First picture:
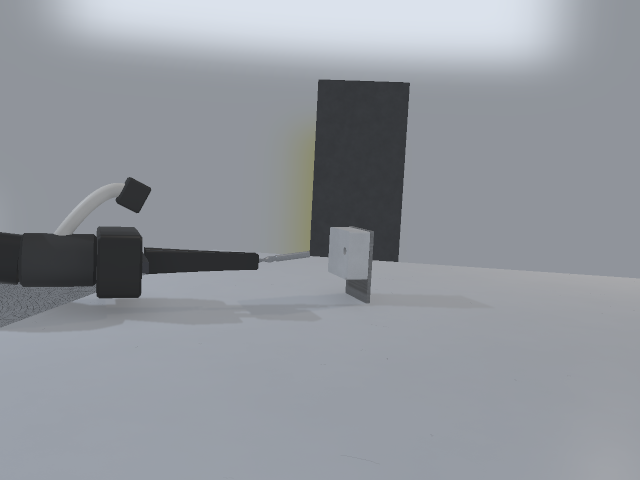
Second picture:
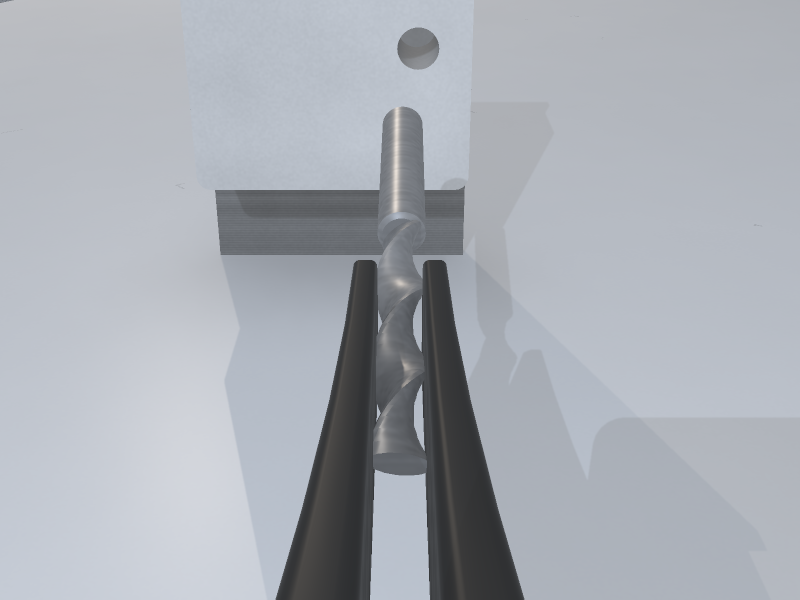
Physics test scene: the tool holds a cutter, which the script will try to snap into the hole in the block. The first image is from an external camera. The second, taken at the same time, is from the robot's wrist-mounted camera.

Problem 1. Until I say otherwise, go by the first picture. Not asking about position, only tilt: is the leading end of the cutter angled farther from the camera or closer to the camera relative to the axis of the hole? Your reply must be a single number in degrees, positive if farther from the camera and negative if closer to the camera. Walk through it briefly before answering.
If it were straight, the cutter would be seen about 71° from end-on
It's seen about 72° from end-on
Its rear end leans 72 - 71 = 1° farther from the camera, so its leading end points closer to the camera
=> -1

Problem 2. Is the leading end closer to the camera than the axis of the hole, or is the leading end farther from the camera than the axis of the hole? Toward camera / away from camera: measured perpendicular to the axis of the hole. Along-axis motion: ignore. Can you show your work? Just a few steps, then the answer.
The first picture: leading end at (309,254), hole at (344,251)
The second picture: leading end at (402,123), hole at (418,48)
Let g be the gap along the axis, d the offset away from the first picture's camera, and s the offset downward in the first picture
s ≈ 3.6 mm
In the first picture it looks 38.7 mm out along the axis: 0.92 g + 0.39 d = 38.7
In the second picture it looks -3.6 mm across the axis (right is positive): -1.0 d + 0.05 s = -3.6
Solving: g = 40.5 mm, d = 3.8 mm
=> farther

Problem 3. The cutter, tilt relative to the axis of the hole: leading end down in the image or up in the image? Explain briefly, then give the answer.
Leading end at (309,254)
50 mm back along its center line: (265,259)
If it were straight, that would be at (265,253)
The difference has a component of 6.0 px down in the image
At about 0.94 px/mm, that's 6.0 / 0.94 = 6.4 mm
Its rear end leans asin(6.4 / 50) = 7° that way, so its leading end points up in the image
=> up
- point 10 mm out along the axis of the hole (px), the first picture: (336,251)
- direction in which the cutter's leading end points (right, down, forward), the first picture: [0.94, -0.12, 0.33]
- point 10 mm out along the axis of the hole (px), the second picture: (419,59)
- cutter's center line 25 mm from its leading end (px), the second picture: (401,190)
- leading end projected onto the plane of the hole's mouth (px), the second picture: (402,68)
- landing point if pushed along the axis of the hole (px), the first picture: (343,254)

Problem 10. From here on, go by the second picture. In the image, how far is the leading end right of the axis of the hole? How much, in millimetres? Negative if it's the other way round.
-3.3

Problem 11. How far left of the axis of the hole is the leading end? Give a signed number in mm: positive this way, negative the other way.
3.3
